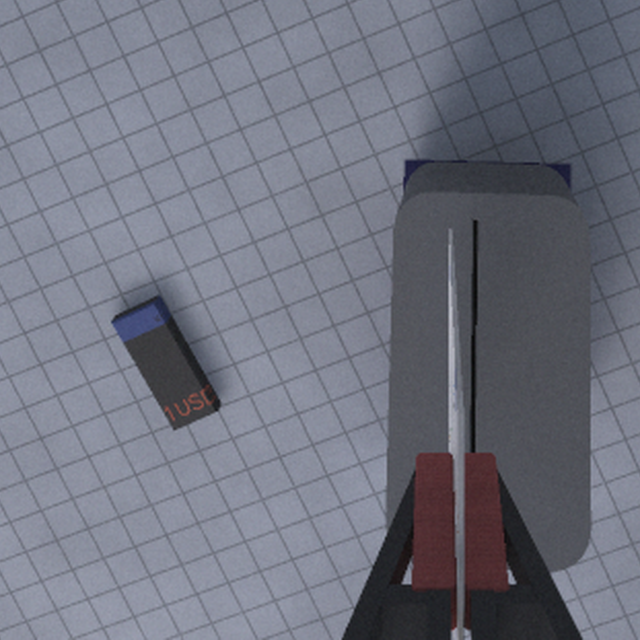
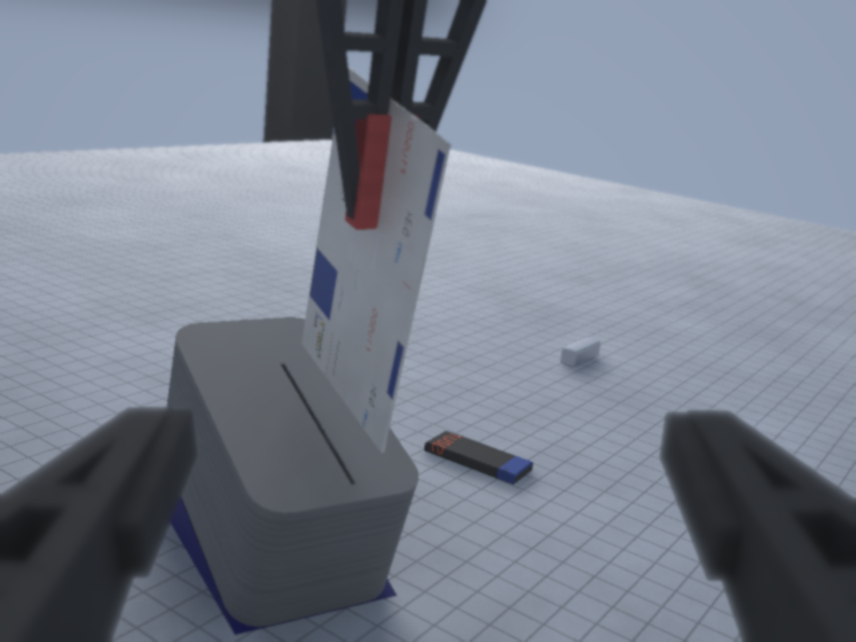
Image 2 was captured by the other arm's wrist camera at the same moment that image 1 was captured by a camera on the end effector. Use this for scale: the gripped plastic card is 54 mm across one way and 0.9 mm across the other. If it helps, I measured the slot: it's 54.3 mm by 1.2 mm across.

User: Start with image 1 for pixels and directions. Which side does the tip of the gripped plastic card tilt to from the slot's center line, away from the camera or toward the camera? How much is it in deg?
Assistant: 2 degrees toward

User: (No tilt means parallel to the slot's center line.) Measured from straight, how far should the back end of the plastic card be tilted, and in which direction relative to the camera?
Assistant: 2°, toward the camera

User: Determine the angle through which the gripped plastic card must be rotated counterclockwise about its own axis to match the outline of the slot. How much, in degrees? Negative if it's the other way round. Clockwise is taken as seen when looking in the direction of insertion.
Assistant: -1
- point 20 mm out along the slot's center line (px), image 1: (475, 369)
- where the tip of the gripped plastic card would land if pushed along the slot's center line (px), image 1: (450, 333)
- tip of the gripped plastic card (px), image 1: (450, 346)
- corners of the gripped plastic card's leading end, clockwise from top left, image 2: (303, 346), (305, 346), (381, 449), (378, 450)
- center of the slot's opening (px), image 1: (474, 335)
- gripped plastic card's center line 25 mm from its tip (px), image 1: (452, 399)

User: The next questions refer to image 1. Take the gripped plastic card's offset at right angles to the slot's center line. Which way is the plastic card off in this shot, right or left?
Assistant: It's off to the left.

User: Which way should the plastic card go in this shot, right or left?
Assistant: It should go right.
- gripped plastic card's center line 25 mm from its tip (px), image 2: (353, 319)
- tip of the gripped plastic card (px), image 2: (339, 394)
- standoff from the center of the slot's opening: 8.4 mm
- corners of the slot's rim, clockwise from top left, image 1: (473, 223), (478, 224), (475, 450), (470, 450)

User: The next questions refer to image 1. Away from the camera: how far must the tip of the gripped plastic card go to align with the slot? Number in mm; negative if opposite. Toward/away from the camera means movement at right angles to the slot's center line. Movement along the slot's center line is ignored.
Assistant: 0.3
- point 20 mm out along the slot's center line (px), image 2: (328, 362)
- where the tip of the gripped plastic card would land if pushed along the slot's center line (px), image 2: (334, 417)
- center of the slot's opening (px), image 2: (315, 419)

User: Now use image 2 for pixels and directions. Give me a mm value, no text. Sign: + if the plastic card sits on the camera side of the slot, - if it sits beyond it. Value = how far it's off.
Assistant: -2.7

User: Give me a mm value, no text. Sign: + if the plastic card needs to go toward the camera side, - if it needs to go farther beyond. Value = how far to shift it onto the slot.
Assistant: 2.7

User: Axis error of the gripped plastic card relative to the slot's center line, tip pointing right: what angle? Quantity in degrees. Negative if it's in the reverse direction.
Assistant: 3

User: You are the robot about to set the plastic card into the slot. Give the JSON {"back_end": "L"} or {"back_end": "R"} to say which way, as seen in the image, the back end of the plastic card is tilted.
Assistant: {"back_end": "L"}
